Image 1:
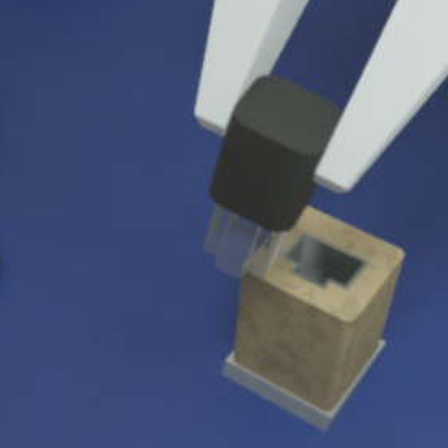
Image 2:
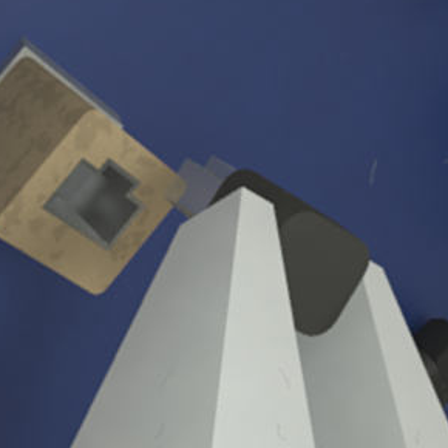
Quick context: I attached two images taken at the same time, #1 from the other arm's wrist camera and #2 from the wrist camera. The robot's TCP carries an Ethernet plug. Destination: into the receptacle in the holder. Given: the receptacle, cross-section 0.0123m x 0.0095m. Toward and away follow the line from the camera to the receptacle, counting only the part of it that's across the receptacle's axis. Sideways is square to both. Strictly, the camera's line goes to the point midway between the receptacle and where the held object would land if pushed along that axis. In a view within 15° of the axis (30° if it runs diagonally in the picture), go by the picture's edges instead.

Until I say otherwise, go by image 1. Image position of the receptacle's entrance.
[324, 259]

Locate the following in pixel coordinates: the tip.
[240, 253]

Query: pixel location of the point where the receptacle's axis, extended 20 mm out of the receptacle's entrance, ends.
[341, 171]

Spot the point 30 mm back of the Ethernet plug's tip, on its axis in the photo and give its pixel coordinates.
[285, 124]

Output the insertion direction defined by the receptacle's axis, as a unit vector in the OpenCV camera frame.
[-0.05, 0.69, 0.73]

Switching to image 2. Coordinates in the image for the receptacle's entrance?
[95, 206]

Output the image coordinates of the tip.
[204, 193]

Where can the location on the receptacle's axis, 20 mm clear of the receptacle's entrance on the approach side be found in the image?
[161, 270]

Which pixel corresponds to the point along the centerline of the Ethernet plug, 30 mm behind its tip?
[301, 268]

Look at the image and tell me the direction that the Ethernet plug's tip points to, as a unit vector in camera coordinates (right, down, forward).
[-0.46, -0.25, 0.85]

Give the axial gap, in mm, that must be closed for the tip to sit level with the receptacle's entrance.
3.8 mm

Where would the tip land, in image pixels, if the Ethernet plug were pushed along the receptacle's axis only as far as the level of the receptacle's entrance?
[191, 183]

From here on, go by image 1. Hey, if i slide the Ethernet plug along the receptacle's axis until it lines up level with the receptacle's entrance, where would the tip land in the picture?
[238, 268]

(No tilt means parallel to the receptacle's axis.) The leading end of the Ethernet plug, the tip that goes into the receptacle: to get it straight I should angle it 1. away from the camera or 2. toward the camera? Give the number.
2

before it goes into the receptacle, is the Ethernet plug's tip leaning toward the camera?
no

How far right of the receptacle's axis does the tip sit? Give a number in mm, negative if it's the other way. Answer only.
-14.8

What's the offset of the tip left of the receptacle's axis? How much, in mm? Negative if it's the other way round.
14.8

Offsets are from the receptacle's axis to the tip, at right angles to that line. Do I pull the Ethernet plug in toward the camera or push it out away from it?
Push it out away from the camera, 5.4 mm.

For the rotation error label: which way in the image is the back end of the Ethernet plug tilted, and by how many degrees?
Right, 9°

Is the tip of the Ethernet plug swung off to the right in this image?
No.

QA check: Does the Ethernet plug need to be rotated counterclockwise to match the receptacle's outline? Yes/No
No

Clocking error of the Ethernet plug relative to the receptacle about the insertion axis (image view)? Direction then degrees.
CCW 8 deg

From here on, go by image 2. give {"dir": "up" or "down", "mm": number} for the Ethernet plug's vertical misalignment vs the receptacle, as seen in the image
{"dir": "up", "mm": 11.8}

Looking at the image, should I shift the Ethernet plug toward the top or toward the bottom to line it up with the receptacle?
Shift it toward the bottom of the image.
